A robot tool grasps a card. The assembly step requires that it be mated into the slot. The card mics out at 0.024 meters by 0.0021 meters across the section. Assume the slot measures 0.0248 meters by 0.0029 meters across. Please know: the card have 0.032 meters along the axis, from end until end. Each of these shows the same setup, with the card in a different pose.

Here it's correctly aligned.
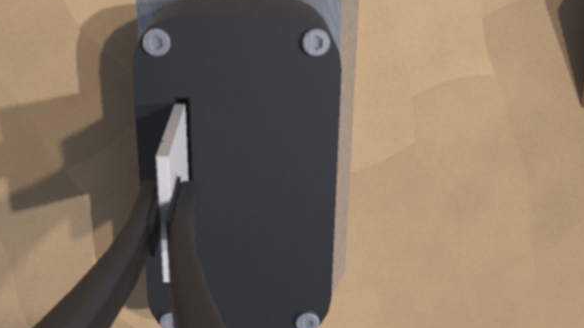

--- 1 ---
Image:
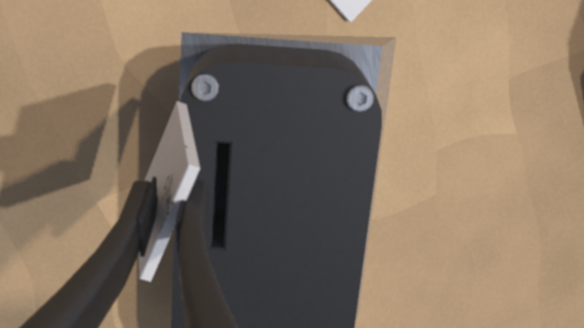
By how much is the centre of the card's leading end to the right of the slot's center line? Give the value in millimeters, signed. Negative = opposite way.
-14.6
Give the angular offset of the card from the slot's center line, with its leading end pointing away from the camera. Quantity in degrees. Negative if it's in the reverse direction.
-3
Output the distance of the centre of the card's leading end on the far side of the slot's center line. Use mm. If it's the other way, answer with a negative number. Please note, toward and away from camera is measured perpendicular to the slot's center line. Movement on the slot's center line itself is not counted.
-7.5
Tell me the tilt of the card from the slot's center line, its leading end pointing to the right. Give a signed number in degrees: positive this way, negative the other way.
-10
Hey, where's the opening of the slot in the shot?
(220, 197)
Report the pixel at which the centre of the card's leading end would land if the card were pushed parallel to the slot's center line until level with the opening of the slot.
(162, 149)
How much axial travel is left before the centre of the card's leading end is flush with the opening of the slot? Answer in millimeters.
2.1 mm

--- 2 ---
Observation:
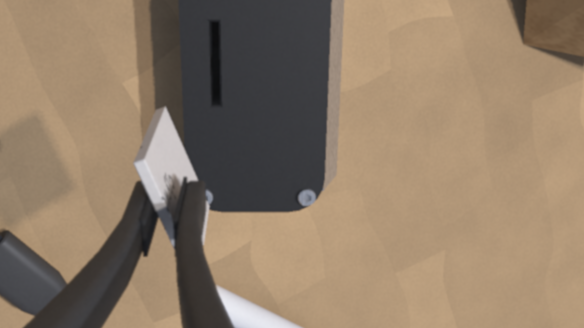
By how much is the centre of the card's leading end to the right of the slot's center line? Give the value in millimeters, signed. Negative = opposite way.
-3.3
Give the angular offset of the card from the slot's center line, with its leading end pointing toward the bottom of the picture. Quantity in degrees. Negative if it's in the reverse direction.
0
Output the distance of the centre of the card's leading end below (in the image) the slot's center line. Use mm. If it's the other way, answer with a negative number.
4.6
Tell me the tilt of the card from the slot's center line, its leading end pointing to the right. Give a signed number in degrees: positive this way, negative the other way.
0
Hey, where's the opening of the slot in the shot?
(214, 64)
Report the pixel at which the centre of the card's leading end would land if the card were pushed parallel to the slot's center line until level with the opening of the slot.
(204, 80)
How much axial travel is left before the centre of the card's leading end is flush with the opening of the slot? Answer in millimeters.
Can't tell exactly when looking along the axis: probably 51 to 75 mm. A side view would settle it.
